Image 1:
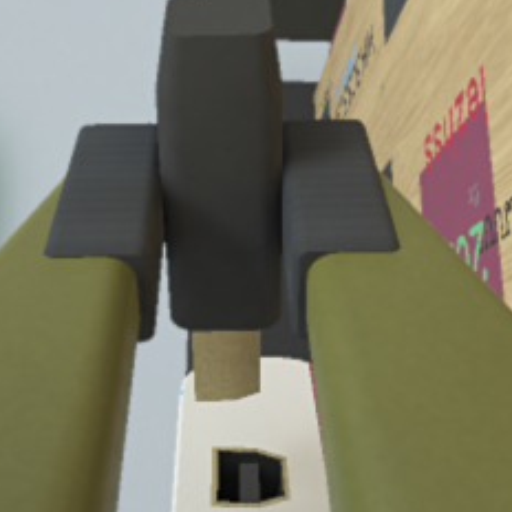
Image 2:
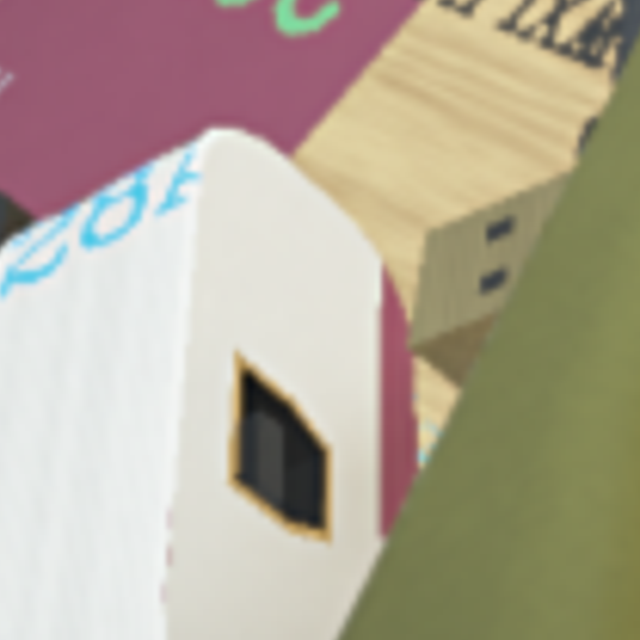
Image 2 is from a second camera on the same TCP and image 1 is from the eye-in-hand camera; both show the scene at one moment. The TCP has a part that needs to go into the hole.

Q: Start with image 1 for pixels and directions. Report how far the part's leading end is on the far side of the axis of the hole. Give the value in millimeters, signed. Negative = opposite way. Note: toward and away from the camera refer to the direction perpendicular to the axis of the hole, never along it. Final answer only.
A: -0.3

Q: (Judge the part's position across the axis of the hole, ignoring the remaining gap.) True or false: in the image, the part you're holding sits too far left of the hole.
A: True

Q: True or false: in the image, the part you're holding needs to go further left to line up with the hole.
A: False

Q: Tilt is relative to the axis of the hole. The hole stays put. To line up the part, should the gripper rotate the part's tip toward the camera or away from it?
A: Rotate the tip 10° toward the camera.

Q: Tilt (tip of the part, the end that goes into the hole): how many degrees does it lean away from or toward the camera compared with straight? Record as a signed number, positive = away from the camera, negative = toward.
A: 10°

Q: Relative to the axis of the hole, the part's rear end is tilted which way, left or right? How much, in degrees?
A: Left, 3°

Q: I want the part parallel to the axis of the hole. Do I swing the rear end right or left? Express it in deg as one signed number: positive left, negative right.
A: -3
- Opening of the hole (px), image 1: (249, 476)
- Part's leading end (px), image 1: (227, 375)
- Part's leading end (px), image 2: (455, 325)
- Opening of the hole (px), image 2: (282, 456)
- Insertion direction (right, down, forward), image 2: [-0.87, 0.44, 0.23]
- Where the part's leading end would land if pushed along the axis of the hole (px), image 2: (247, 430)
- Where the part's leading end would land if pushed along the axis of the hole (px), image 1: (224, 476)

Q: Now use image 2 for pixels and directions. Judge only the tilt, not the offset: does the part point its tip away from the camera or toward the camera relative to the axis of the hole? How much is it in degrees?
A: Away, 9°

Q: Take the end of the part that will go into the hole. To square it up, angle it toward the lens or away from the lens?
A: Toward the lens
